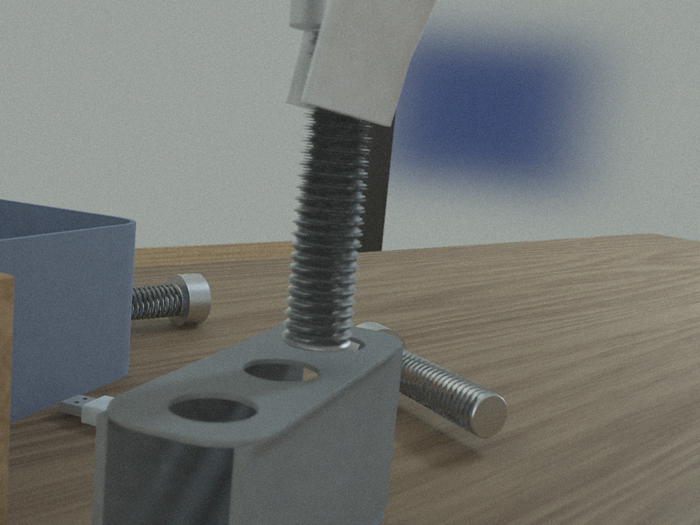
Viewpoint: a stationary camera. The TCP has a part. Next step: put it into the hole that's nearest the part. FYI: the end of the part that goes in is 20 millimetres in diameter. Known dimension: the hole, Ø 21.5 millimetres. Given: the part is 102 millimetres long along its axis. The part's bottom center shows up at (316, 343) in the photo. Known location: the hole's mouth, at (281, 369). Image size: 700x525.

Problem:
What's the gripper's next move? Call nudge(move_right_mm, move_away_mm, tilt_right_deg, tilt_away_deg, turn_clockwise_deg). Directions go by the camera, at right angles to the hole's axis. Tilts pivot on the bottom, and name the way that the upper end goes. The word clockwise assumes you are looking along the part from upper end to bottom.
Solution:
nudge(-9.0, -4.2, -1, 0, 0)
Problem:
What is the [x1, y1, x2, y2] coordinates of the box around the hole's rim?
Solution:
[242, 358, 319, 381]
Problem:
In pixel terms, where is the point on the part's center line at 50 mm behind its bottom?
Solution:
(333, 165)
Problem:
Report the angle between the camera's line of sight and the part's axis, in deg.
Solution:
75 degrees
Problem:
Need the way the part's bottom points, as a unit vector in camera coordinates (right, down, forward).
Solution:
[-0.10, 0.98, 0.16]
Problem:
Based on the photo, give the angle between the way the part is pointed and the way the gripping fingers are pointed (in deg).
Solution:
10 degrees
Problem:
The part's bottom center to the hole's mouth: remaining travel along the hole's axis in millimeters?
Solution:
7.3 mm
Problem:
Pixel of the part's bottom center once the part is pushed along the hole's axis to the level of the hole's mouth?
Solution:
(313, 367)
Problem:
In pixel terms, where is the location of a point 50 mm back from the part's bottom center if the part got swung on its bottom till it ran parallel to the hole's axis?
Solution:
(332, 165)
